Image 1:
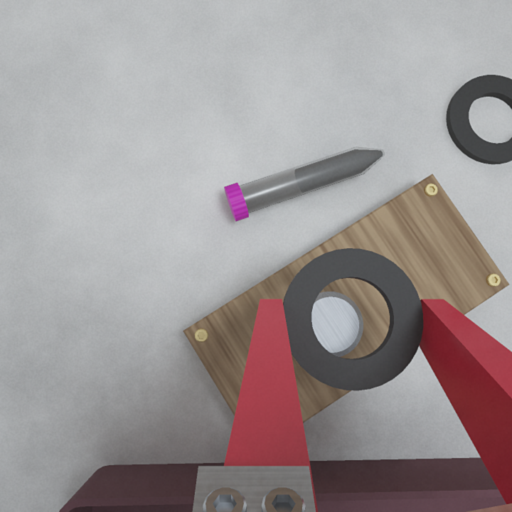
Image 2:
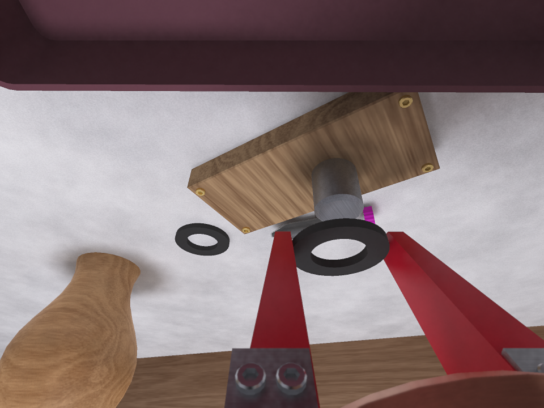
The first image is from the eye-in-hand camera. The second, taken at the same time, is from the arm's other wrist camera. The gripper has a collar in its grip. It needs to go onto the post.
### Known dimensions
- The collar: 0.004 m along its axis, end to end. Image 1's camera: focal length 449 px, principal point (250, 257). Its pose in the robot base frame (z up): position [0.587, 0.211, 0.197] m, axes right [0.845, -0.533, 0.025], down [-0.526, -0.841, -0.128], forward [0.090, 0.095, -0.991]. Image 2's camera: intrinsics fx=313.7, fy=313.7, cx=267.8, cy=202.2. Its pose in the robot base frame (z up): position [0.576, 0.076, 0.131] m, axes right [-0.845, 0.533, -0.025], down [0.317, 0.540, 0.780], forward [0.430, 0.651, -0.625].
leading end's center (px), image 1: (349, 317)
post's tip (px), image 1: (331, 324)
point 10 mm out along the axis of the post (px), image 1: (338, 325)
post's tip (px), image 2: (339, 213)
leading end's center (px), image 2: (337, 246)
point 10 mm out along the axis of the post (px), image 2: (341, 231)
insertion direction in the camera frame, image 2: [0.03, -0.78, 0.63]
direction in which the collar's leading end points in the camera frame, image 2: [0.00, -0.78, 0.63]
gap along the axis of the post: 16.3 mm
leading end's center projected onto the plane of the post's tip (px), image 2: (333, 215)
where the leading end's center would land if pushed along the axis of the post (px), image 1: (338, 317)
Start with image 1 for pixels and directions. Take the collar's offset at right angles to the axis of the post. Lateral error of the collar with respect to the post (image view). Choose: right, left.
Right
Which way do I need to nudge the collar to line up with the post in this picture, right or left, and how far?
Left, 2.2 mm
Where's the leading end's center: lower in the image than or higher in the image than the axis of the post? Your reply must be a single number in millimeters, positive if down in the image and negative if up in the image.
-2.3
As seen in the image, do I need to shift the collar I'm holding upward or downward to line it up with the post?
downward
